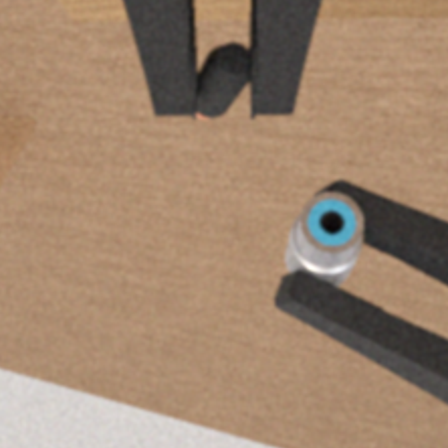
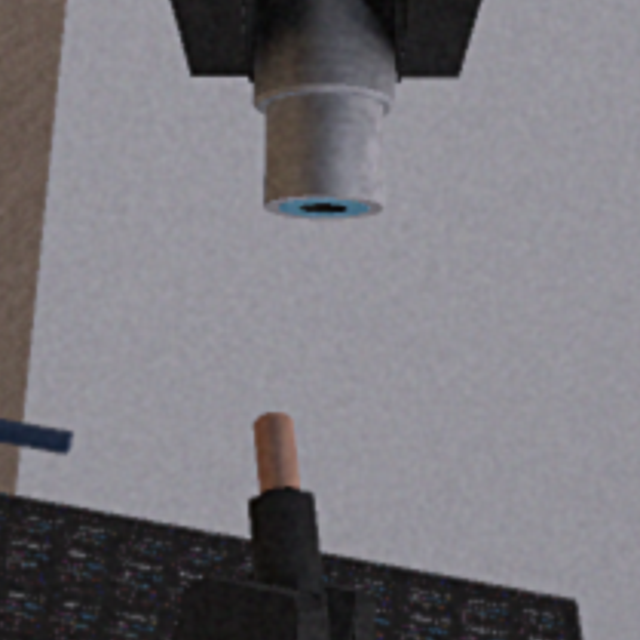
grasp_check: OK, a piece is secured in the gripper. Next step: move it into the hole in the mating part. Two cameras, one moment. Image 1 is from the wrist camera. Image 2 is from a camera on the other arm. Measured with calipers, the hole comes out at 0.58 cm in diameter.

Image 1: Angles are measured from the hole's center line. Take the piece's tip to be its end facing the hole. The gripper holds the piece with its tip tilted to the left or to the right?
The tip is tilted to the left.
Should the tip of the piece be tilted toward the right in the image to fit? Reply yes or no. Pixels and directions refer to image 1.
yes
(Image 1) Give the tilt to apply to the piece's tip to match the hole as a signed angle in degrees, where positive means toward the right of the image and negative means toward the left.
+10°
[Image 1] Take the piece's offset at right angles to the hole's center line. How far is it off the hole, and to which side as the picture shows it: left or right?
30.5 mm to the left
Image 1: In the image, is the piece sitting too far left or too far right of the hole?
Left
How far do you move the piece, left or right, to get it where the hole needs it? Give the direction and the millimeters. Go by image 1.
30.5 mm right
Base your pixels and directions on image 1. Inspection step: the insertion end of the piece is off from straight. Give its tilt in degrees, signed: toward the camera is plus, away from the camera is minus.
-10°
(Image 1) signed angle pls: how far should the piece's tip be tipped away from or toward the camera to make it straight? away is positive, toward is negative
-10°
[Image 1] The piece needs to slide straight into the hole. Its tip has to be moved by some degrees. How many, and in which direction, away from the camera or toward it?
10 degrees, toward the camera.
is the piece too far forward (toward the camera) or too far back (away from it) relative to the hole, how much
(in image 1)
too far back, 14.9 mm
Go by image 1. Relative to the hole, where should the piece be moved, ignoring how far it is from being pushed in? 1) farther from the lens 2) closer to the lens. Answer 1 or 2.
2
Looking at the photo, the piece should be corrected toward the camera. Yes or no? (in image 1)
Yes
